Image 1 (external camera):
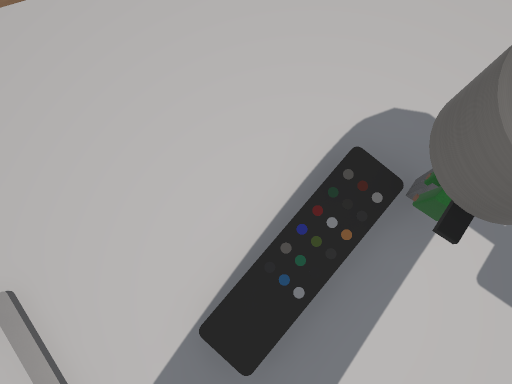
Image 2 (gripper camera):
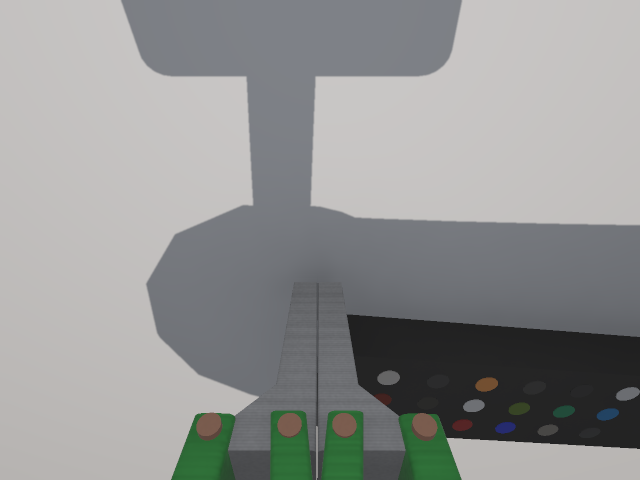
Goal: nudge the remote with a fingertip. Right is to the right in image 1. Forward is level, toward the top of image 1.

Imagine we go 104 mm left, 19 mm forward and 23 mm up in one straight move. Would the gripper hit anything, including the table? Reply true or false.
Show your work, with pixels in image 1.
Path of the gripper's tip: (419, 192) to (266, 156)
Height above the table: 6 mm to 29 mm
After 7 mm, a finger hits the remote at (401, 189).
Answer: true
